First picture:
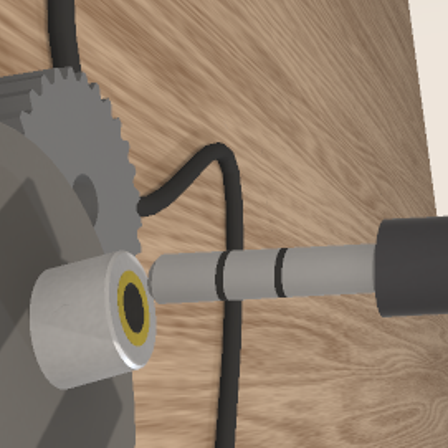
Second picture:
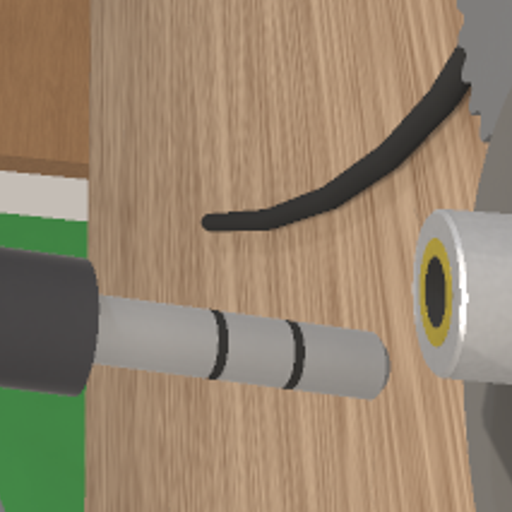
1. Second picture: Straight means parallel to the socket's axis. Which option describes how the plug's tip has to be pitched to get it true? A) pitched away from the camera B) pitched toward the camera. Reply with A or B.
B

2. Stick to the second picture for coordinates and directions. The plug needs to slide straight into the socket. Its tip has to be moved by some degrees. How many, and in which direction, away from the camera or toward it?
13 degrees, toward the camera.

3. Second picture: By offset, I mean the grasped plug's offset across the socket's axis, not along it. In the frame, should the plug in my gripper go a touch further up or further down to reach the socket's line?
up

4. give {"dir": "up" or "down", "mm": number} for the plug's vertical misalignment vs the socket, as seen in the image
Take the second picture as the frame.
{"dir": "down", "mm": 7.5}

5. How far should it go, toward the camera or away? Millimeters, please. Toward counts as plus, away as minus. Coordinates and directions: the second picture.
-1.1 mm

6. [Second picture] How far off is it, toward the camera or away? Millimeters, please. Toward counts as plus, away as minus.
+1.1 mm

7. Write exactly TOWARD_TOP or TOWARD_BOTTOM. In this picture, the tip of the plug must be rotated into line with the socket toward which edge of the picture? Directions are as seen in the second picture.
TOWARD_TOP
